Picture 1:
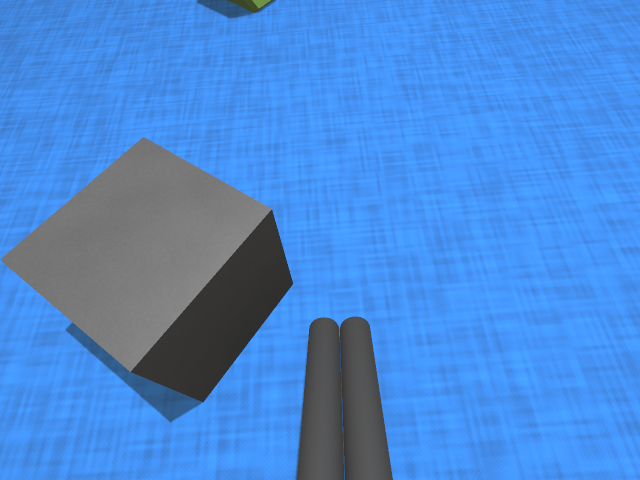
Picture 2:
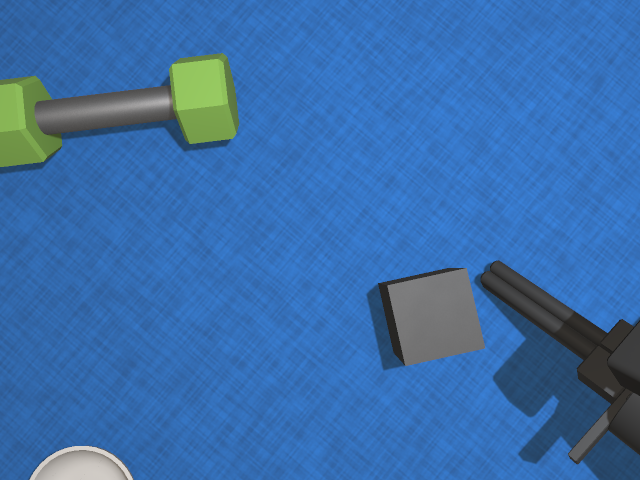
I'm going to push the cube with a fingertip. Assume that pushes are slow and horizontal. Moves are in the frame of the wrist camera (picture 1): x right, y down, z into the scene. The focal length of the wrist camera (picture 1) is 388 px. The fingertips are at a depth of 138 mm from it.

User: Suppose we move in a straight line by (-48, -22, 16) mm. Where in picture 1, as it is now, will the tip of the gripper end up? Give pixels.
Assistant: (216, 271)

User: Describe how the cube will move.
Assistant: It slides, and turns counterclockwise by about 25° (seen from above).
